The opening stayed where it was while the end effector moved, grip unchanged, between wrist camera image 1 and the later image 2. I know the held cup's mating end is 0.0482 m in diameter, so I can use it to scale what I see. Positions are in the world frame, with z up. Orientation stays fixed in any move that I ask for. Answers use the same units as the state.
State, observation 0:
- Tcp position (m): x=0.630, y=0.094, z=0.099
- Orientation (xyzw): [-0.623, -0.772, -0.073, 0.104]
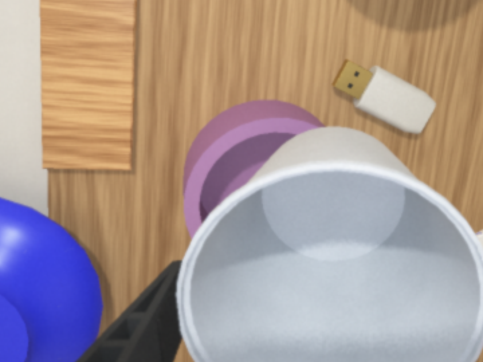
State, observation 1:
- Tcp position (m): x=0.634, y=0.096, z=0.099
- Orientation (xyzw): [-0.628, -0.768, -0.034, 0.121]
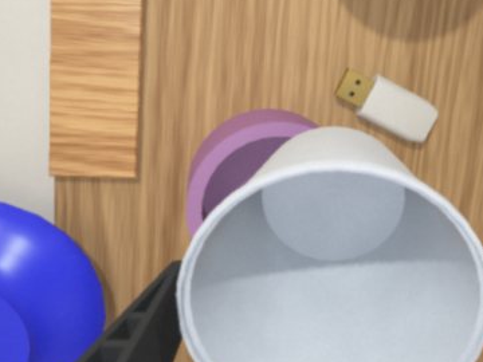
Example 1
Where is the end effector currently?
x=0.634, y=0.096, z=0.099
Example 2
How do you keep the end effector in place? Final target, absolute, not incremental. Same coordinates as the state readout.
x=0.634, y=0.096, z=0.099
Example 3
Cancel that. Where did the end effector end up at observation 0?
x=0.630, y=0.094, z=0.099
